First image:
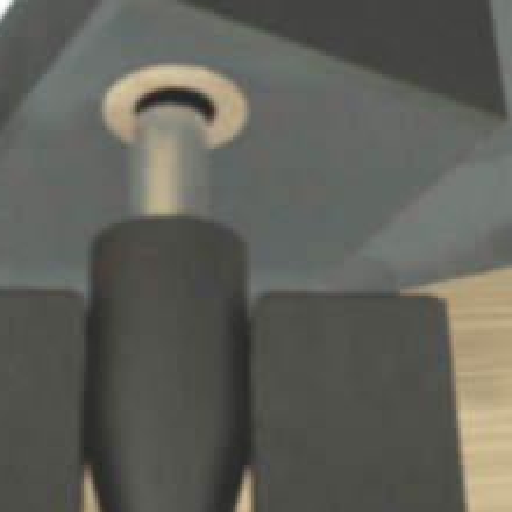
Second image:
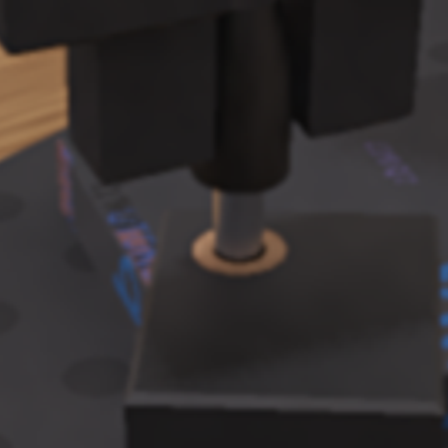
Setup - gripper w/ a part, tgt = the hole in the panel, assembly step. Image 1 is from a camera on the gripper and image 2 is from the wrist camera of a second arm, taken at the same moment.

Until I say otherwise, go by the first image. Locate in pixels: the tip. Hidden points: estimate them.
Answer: x=169, y=117
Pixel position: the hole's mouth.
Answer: x=175, y=111
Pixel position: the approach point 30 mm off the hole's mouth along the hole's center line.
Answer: x=173, y=504
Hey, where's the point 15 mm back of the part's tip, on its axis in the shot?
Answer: x=168, y=306
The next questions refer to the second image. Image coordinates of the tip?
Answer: x=238, y=250
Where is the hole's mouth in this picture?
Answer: x=239, y=249
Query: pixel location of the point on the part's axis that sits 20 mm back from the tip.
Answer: x=241, y=95
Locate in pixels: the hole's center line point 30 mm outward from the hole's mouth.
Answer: x=236, y=1
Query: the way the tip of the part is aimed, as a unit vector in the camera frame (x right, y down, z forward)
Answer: [-0.02, 0.79, 0.61]
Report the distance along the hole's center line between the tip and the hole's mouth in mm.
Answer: 0.3 mm
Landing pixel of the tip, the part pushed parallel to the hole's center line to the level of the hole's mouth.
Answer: x=238, y=252
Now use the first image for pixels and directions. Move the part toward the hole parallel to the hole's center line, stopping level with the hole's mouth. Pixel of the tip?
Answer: x=169, y=114
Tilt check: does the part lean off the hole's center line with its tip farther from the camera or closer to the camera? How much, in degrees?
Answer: 4 degrees closer
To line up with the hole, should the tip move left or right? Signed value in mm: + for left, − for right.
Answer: -0.4
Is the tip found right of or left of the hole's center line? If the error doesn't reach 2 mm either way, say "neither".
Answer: neither
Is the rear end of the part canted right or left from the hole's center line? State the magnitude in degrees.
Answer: 0 degrees
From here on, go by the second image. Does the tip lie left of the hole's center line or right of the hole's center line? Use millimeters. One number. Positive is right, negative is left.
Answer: -0.2
